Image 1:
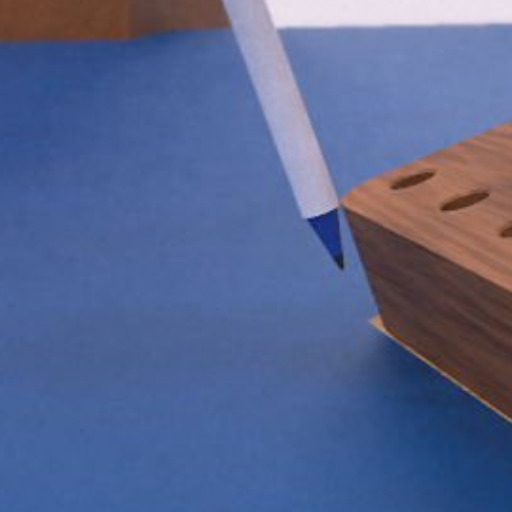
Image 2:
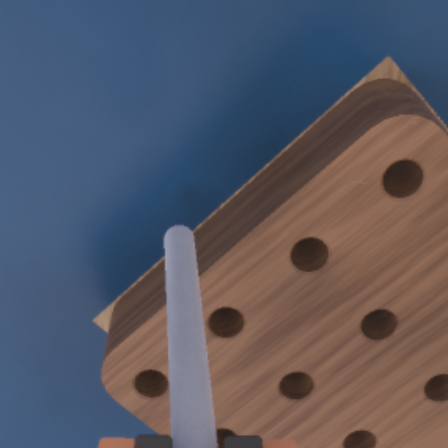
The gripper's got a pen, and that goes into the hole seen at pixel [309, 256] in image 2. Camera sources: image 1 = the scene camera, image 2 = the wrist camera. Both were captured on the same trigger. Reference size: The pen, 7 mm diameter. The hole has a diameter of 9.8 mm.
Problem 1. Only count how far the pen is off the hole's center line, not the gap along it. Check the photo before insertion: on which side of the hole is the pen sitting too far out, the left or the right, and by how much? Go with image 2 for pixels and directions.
The left, 32.1 mm

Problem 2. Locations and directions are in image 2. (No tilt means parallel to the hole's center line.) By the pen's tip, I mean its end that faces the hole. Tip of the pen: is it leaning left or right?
Left.

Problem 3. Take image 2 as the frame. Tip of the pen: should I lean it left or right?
Right.

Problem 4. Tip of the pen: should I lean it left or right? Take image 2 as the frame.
Right.

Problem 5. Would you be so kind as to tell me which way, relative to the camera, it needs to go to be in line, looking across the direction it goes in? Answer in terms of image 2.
Away from the camera

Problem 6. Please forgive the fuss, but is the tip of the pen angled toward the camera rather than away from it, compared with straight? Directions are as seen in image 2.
No

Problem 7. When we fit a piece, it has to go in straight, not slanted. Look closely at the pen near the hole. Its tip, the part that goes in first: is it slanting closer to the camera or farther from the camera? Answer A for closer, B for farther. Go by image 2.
B

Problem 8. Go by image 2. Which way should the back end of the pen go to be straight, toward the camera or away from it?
Away from the camera, by 2°.
